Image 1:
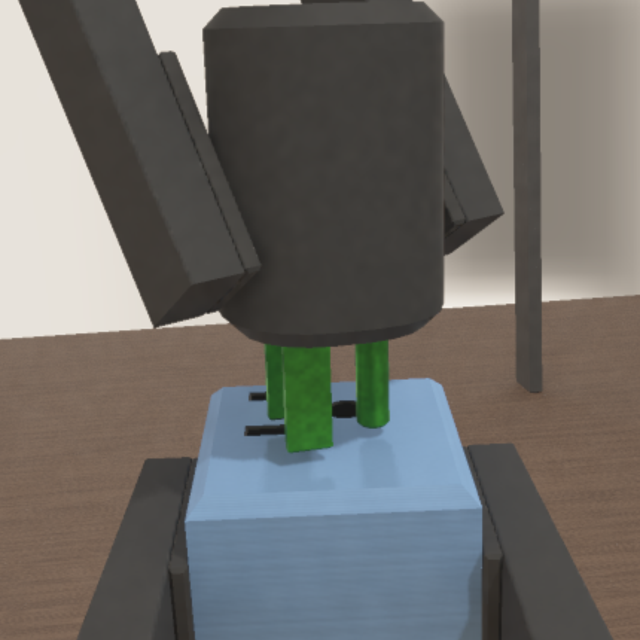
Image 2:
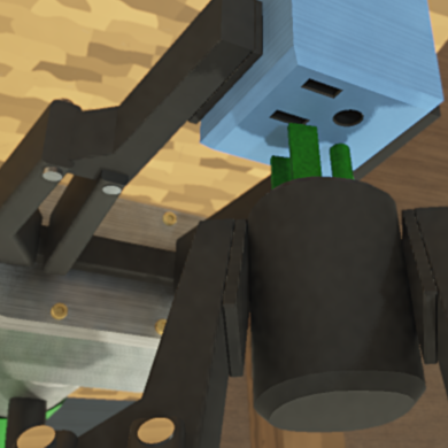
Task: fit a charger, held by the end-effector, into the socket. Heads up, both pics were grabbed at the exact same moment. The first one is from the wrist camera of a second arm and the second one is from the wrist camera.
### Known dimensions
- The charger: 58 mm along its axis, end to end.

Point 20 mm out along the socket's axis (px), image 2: (330, 193)
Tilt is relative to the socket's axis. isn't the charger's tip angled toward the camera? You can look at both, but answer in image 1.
yes
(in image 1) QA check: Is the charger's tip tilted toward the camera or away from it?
The tip is tilted 3° toward the camera.
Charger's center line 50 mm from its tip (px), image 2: (337, 366)
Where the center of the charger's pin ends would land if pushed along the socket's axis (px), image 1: (334, 439)
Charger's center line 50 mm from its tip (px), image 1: (323, 71)
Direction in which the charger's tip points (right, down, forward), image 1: [0.03, 0.97, 0.25]
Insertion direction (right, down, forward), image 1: [0.04, 0.95, 0.31]
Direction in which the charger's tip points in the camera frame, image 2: [-0.10, -0.80, 0.60]
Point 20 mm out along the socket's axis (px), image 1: (301, 286)
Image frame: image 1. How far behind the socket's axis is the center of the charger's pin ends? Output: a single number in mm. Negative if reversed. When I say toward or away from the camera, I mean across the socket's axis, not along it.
-10
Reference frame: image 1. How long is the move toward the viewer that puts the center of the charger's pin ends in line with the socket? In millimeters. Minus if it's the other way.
-10
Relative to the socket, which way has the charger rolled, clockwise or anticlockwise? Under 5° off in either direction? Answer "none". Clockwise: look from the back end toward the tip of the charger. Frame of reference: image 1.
Anticlockwise
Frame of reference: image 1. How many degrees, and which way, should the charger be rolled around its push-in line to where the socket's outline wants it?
13° clockwise.
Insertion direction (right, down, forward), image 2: [-0.06, -0.82, 0.56]
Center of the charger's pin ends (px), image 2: (314, 144)
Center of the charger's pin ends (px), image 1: (333, 428)
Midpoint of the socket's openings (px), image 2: (325, 110)
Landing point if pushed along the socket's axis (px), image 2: (314, 138)
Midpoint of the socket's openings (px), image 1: (307, 410)
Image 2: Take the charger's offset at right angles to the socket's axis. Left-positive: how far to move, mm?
-3 mm
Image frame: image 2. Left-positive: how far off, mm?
3 mm
